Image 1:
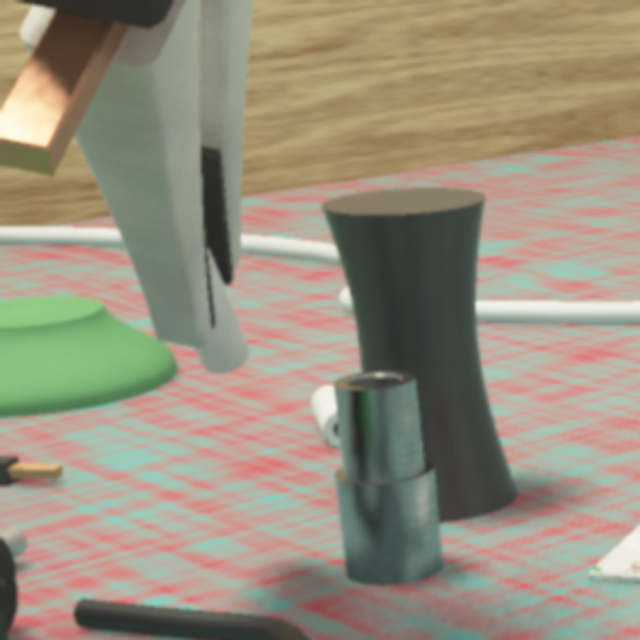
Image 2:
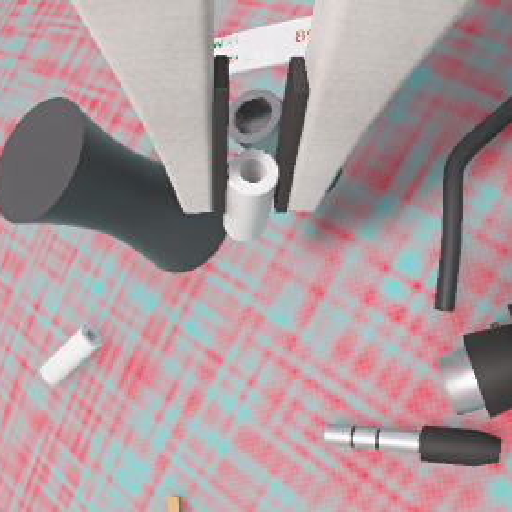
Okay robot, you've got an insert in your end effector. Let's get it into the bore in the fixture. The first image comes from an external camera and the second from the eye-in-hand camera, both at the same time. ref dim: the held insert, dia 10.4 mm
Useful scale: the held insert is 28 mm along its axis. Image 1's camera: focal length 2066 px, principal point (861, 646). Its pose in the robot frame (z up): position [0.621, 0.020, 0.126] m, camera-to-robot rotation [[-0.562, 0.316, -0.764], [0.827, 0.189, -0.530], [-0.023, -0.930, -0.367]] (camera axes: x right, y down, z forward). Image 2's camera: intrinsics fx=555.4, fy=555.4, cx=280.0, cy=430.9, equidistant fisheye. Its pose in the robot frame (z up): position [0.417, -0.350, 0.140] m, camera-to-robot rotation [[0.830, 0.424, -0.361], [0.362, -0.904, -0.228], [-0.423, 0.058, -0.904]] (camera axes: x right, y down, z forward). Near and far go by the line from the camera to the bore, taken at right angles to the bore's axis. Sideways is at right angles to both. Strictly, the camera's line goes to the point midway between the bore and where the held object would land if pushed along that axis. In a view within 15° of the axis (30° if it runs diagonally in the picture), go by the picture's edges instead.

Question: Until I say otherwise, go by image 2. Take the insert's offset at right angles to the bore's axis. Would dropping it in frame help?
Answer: No
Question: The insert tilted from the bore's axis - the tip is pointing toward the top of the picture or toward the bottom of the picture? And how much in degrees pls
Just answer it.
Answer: Down, 24°
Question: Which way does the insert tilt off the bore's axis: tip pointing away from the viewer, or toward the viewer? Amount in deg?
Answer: Away, 22°
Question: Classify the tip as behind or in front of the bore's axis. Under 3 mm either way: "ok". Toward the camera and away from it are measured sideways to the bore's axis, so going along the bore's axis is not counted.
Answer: In front
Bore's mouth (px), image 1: (374, 380)
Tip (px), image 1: (225, 356)
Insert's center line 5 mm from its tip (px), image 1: (218, 339)
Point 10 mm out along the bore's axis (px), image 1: (368, 333)
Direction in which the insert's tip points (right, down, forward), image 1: [0.05, 0.60, 0.80]
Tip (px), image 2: (245, 221)
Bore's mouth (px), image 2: (251, 115)
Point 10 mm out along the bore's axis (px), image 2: (233, 99)
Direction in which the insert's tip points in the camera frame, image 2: [-0.11, 0.00, 0.99]
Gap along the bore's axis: 5 mm
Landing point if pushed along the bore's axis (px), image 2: (254, 227)
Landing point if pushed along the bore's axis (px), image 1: (228, 378)
